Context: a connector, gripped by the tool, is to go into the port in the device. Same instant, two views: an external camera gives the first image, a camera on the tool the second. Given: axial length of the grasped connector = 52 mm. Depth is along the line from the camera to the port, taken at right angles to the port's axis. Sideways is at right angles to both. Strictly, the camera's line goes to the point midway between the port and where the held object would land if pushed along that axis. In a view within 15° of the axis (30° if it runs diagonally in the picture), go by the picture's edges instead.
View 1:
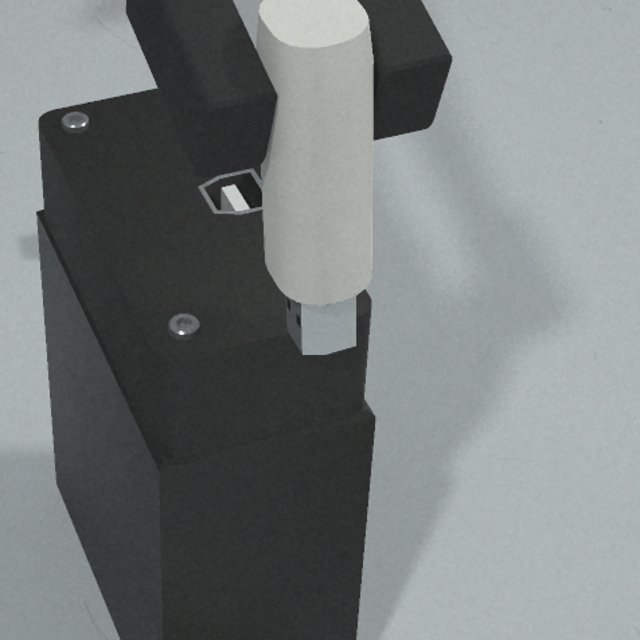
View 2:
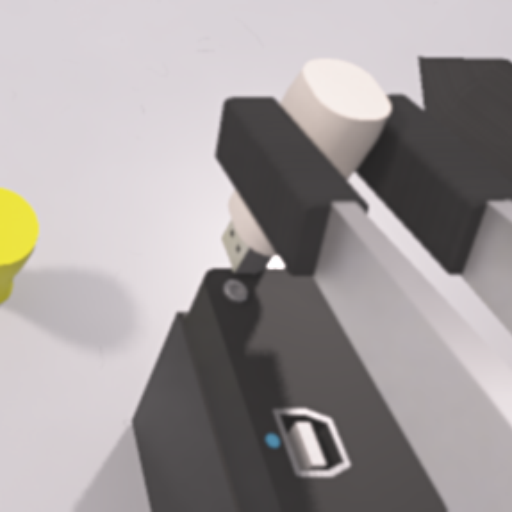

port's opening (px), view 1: x=235, y=193
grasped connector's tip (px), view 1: x=319, y=335
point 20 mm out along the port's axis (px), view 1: x=237, y=82
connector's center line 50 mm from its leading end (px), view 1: x=313, y=27
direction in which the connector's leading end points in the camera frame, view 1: [0.11, 0.73, 0.67]
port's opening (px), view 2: x=312, y=441
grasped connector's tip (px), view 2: x=243, y=256
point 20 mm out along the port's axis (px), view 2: x=354, y=394
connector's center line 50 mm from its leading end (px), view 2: x=341, y=95
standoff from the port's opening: 0 mm
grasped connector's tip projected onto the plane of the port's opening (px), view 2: x=243, y=257
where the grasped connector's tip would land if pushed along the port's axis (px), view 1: x=319, y=338

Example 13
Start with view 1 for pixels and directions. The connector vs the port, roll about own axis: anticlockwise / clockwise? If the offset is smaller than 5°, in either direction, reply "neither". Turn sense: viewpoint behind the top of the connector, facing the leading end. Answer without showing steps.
neither

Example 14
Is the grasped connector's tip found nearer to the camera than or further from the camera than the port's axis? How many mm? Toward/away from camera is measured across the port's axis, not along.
nearer, 32 mm

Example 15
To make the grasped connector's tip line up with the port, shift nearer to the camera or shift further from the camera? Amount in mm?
further, 32 mm

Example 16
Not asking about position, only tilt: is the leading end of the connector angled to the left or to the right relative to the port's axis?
right

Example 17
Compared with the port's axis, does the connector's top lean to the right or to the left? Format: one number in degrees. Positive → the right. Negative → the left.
-3.3

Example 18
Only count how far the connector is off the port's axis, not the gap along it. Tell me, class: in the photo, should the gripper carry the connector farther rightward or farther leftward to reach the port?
It should carry it farther leftward.

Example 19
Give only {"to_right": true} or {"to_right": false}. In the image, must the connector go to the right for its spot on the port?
{"to_right": false}

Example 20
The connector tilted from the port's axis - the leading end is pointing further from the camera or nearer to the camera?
further

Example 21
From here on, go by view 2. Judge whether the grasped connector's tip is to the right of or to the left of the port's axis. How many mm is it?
left, 24 mm

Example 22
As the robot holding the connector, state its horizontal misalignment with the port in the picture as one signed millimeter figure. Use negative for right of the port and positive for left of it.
+24 mm

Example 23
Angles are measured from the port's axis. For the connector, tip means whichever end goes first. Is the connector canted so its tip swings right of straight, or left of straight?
Left

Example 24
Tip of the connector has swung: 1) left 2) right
1
